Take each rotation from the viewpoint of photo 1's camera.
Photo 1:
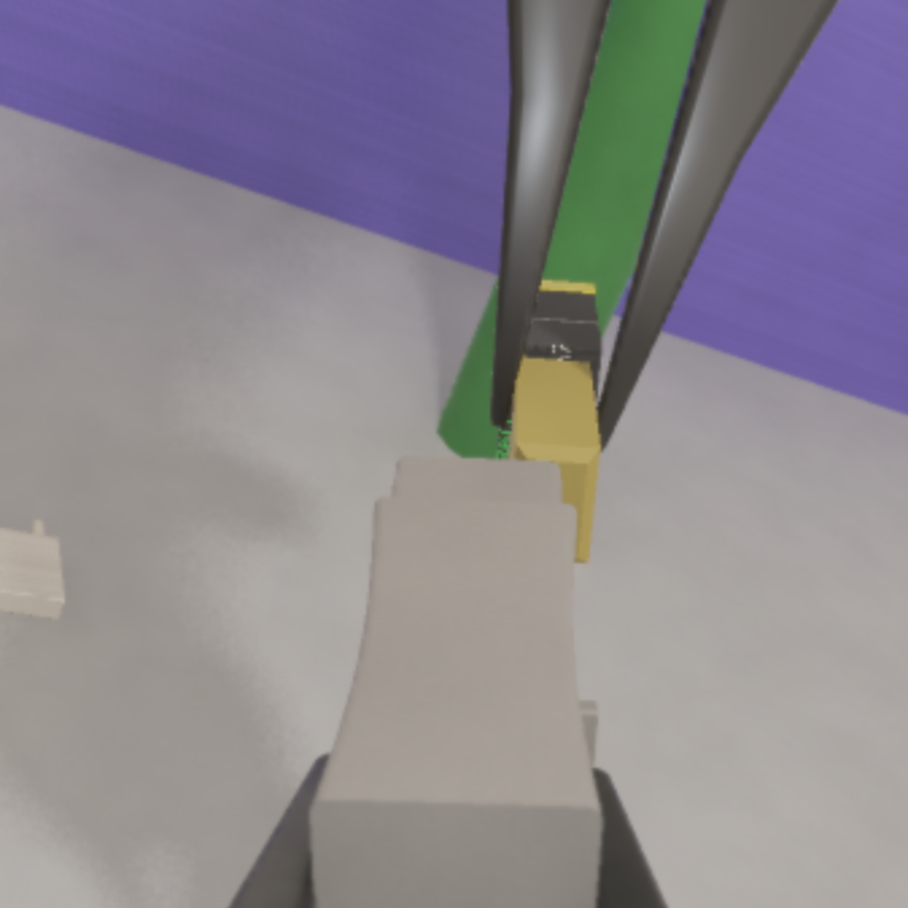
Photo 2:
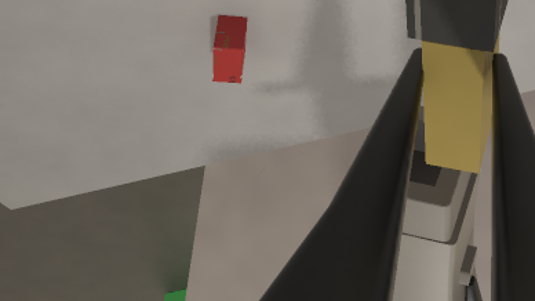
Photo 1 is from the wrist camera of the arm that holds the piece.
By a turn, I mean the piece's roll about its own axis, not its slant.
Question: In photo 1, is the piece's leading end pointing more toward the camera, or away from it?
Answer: Away
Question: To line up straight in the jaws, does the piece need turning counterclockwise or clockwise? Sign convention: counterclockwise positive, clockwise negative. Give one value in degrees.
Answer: -2
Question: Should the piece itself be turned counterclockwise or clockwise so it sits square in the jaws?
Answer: Clockwise
